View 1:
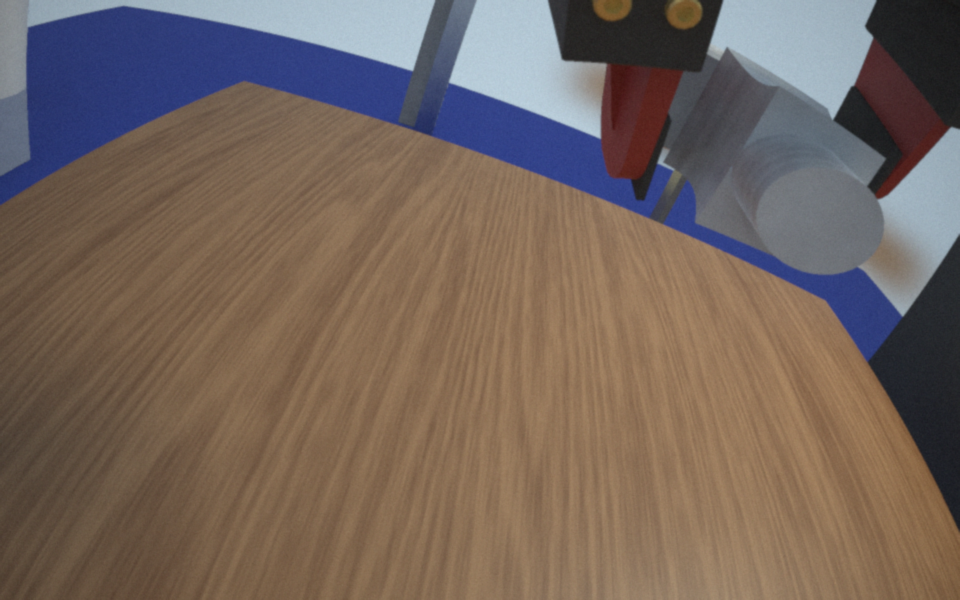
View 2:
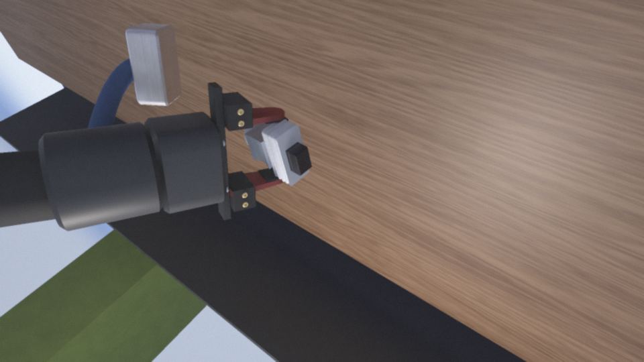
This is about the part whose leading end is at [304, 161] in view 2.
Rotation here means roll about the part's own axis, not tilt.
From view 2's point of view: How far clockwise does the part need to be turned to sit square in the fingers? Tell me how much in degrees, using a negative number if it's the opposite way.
18
